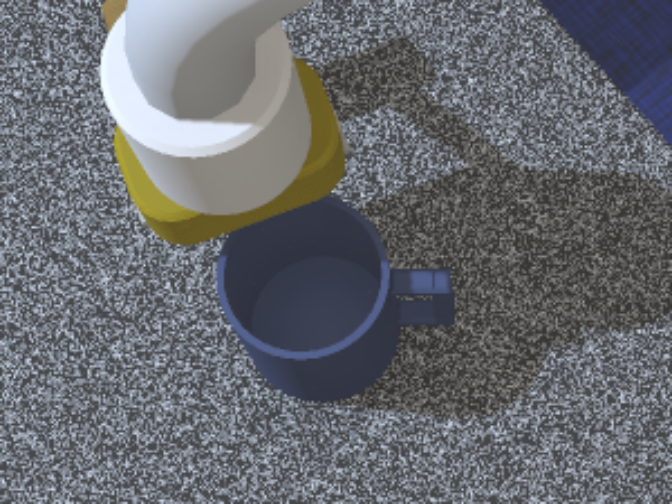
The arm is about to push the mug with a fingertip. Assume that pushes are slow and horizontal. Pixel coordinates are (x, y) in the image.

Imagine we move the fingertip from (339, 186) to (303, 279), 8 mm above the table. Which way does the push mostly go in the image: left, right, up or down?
down

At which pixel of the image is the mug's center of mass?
(327, 305)

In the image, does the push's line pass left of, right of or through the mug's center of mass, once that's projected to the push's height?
Left of it

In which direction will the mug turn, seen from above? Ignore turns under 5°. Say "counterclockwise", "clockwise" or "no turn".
counterclockwise
